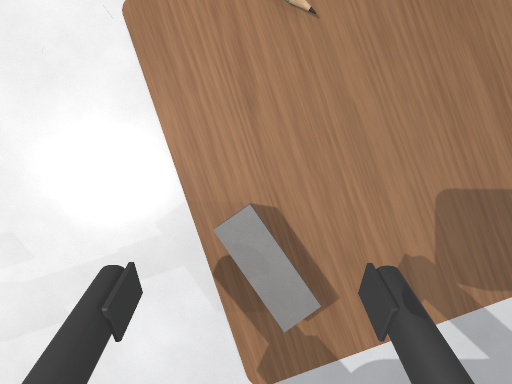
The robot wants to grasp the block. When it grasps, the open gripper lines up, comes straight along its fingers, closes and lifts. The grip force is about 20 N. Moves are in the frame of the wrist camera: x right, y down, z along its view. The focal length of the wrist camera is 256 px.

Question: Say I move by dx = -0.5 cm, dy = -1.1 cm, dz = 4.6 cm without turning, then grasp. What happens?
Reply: It's held firmly, and lifts cleanly.

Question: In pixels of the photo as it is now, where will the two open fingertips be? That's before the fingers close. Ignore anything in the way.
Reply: [166, 231] and [320, 232]

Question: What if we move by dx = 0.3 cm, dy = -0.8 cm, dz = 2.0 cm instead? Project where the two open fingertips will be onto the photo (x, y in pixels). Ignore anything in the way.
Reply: [163, 246] and [350, 247]

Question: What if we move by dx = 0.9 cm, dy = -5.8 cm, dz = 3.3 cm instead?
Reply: [184, 146] and [353, 148]
